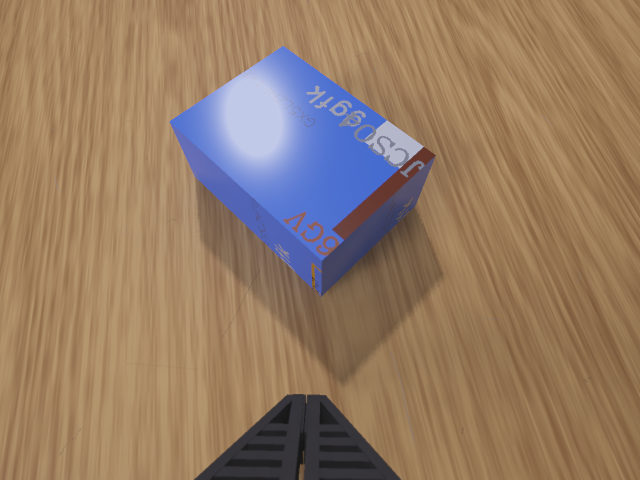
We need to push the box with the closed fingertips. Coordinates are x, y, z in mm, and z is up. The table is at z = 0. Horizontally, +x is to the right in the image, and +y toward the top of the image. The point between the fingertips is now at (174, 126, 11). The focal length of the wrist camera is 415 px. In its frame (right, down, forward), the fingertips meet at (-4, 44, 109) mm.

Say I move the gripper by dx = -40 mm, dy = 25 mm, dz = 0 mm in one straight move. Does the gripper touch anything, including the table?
No.
